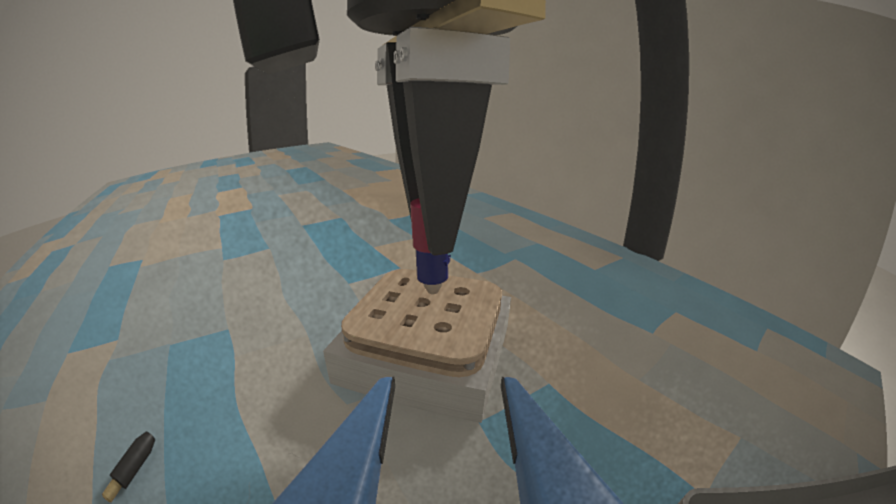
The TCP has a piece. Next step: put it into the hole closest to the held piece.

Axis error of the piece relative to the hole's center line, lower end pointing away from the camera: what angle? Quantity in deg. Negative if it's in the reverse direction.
+1
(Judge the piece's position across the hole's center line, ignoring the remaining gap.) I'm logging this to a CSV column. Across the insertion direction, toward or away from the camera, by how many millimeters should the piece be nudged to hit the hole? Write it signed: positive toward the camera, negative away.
2.7
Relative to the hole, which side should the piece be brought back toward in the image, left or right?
Right
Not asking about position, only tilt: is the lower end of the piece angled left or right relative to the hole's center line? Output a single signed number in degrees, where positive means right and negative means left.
+2
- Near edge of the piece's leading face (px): x=432, y=294
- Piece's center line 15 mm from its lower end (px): x=432, y=262
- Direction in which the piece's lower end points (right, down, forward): [0.01, 0.91, 0.42]
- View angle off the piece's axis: 59°
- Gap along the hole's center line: 18.0 mm
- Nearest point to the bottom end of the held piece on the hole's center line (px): x=443, y=294
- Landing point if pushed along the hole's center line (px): x=432, y=323
